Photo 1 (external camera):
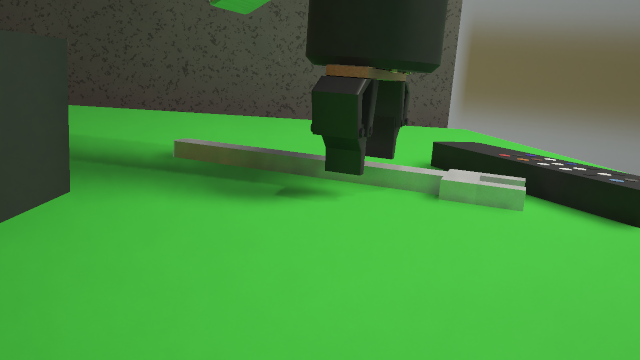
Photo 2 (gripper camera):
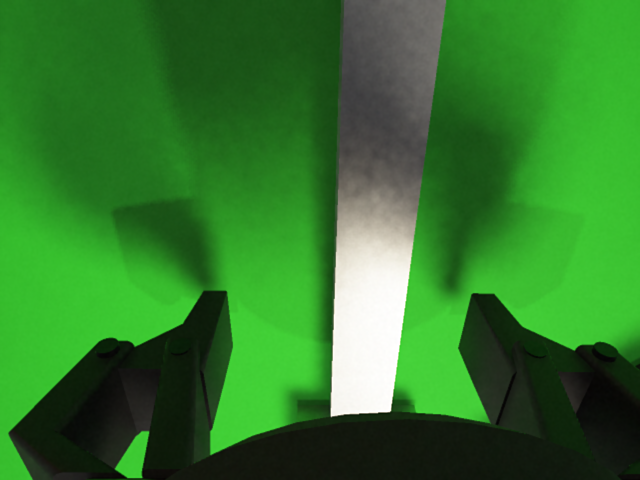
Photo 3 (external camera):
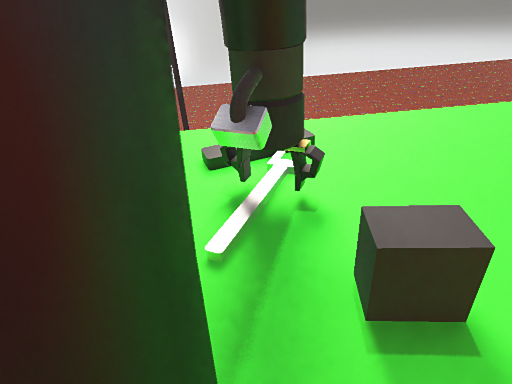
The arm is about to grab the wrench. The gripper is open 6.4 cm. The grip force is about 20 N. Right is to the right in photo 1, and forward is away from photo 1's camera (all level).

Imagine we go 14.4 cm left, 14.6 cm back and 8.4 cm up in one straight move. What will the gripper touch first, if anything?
Nothing
